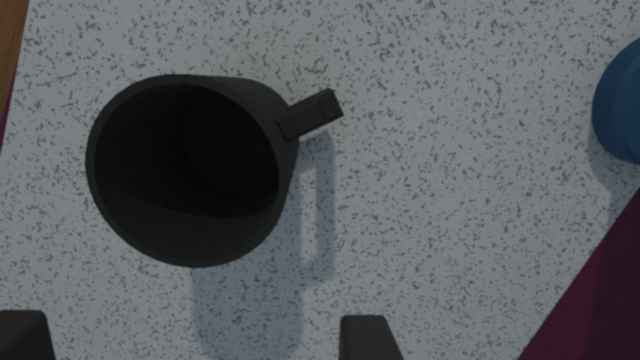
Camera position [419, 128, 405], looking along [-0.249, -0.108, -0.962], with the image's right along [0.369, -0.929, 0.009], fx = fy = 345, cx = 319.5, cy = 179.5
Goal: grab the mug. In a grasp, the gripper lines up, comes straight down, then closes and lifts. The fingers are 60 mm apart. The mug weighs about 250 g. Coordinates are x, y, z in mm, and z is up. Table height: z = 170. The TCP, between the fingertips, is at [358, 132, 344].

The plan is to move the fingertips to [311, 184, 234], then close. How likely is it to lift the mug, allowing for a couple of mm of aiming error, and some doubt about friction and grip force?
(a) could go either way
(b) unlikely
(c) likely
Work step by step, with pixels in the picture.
Open fingertips: [90, 236] and [203, 238]
Their height above the table: 64 mm
Way in: a finger hits the mug at [199, 266].
Answer: b
